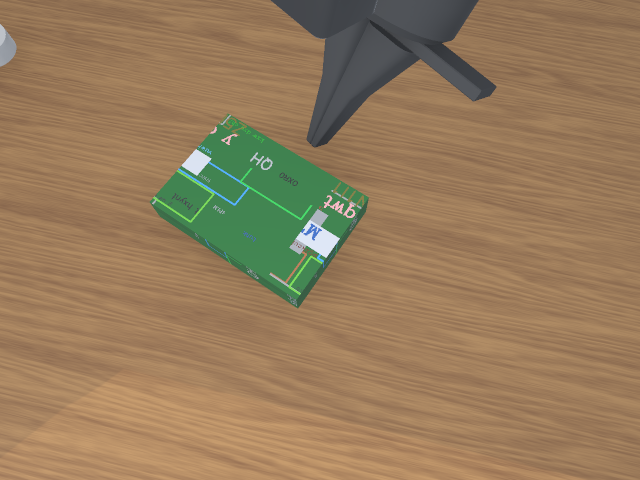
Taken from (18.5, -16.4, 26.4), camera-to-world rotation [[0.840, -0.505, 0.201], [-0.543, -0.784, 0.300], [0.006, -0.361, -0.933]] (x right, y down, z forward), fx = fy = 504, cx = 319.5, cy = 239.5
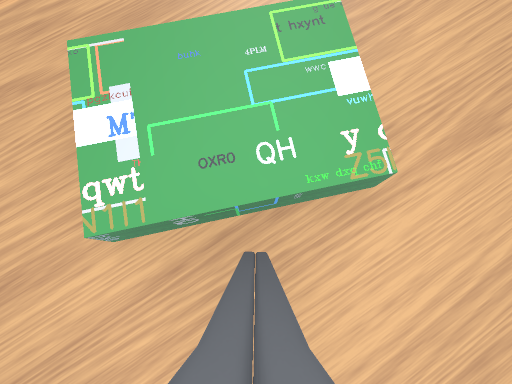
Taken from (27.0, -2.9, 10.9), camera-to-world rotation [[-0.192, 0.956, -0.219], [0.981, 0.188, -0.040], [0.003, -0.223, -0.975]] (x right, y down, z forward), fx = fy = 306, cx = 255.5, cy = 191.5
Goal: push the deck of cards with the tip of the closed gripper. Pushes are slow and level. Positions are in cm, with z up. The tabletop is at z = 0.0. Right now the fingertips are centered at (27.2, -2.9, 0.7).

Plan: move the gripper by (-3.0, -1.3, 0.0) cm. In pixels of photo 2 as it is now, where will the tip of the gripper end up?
(236, 173)

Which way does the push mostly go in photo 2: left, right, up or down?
up

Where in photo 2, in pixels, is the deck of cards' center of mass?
(226, 116)

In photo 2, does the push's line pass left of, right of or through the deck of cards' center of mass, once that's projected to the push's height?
Through it

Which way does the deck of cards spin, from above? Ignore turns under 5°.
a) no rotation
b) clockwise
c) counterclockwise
a
